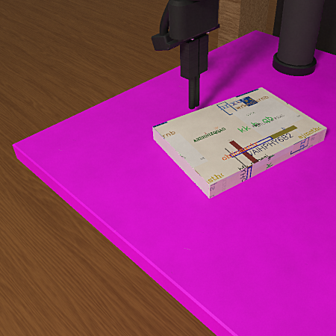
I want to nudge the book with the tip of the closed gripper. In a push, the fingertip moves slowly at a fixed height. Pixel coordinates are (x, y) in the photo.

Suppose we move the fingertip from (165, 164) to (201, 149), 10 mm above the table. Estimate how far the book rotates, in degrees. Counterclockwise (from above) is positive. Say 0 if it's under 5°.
0
